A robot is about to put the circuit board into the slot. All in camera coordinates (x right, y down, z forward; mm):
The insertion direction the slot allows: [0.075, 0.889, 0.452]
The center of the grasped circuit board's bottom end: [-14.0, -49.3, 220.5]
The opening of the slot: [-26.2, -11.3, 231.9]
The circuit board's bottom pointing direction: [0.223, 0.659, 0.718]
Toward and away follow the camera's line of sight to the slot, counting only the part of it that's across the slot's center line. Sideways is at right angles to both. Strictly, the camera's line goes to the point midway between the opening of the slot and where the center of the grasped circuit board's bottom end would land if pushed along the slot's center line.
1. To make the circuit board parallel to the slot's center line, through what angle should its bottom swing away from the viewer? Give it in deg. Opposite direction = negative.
-19
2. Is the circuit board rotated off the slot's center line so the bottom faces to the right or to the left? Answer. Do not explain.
Right
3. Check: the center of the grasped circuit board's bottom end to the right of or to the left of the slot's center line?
Right
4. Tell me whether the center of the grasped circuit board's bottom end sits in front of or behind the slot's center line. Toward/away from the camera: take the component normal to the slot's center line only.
Behind
